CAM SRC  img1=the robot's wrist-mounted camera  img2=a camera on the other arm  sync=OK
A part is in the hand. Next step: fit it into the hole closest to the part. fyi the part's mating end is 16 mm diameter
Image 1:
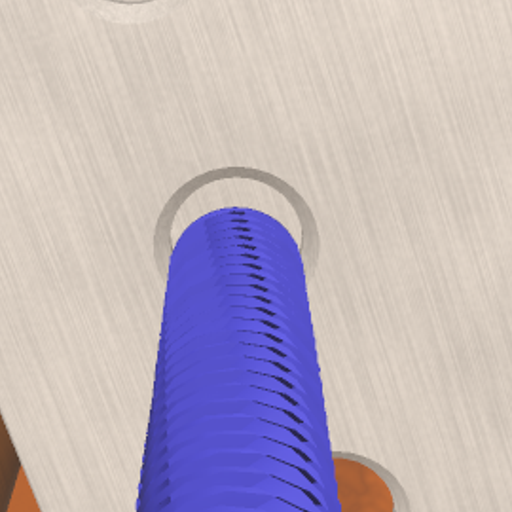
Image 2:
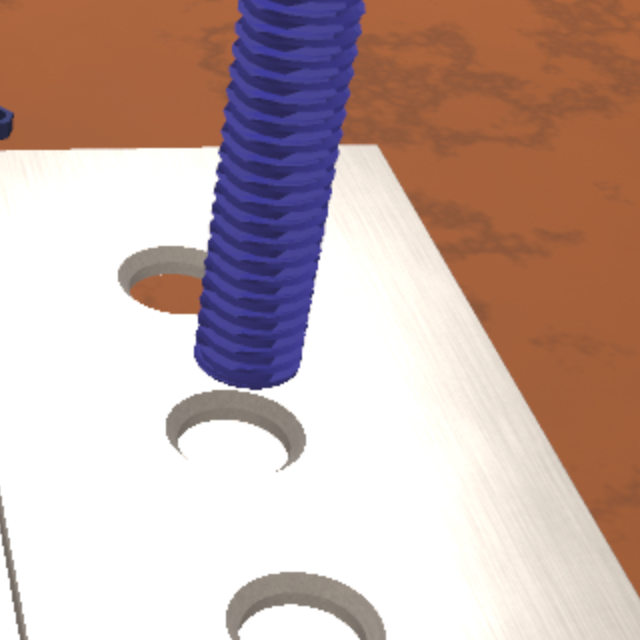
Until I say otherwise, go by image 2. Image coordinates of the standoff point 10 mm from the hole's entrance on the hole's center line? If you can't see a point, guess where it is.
(243, 376)

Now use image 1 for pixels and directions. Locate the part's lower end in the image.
(236, 268)

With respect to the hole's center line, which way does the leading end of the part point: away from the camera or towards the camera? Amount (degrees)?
Away, 1°

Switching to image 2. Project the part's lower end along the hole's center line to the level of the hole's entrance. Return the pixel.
(236, 425)

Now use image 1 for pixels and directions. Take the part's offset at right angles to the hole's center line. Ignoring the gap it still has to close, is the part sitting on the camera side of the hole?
Yes

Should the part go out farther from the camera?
Yes

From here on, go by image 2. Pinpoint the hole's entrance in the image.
(235, 431)

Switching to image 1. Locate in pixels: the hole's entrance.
(236, 246)

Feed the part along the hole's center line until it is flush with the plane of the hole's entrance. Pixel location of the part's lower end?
(236, 234)

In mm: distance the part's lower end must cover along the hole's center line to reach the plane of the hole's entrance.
11.7 mm

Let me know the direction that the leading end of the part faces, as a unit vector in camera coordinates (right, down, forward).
[0.00, -0.23, 0.97]

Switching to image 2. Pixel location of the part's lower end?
(246, 360)

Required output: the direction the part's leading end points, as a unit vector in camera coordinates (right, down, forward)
[-0.08, 0.78, 0.62]

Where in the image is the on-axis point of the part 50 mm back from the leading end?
(297, 30)

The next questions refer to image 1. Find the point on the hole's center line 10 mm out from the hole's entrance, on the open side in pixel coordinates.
(236, 276)

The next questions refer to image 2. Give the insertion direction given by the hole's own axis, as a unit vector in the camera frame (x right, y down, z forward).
[-0.08, 0.77, 0.63]
